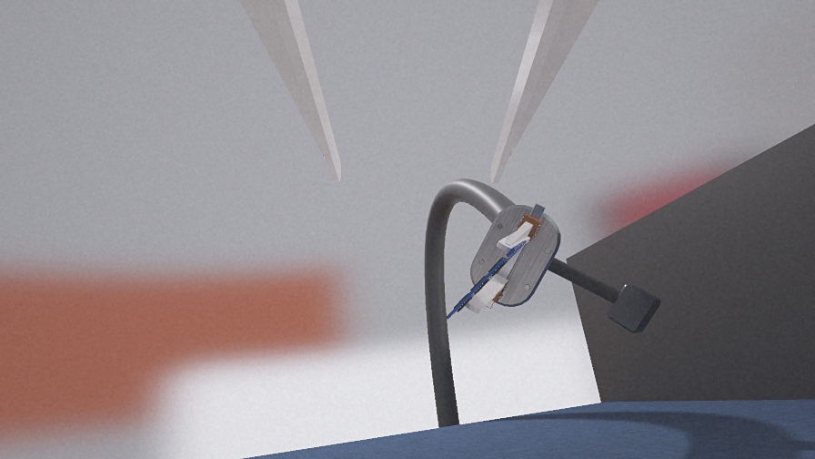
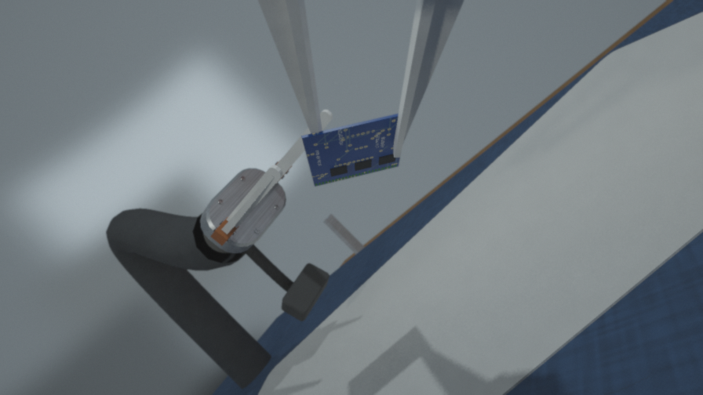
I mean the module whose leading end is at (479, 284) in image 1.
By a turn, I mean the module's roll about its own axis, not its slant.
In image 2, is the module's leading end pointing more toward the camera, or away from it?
away
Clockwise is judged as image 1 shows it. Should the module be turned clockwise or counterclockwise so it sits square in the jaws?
counterclockwise
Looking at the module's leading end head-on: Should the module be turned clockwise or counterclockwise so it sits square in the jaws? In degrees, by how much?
15 degrees counterclockwise
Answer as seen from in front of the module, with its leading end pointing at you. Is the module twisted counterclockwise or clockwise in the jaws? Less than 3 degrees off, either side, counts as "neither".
clockwise
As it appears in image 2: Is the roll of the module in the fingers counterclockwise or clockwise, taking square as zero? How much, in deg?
15 degrees counterclockwise
